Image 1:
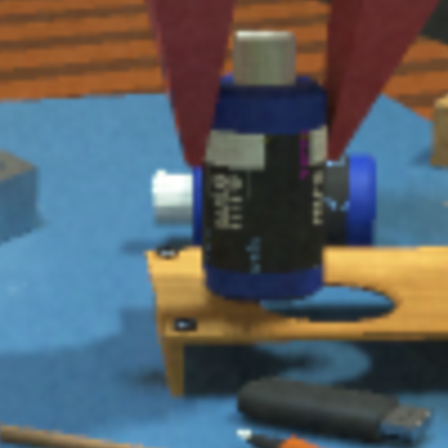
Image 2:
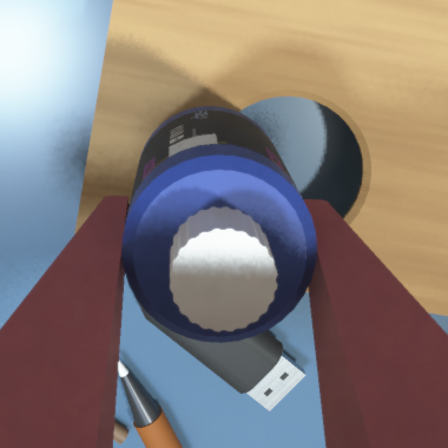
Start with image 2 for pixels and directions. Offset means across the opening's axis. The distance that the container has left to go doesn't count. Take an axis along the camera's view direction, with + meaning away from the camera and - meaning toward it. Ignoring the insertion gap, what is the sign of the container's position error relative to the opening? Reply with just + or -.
-
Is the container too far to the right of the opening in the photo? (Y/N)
N
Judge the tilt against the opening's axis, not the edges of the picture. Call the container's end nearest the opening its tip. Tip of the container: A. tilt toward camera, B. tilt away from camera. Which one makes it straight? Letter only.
A
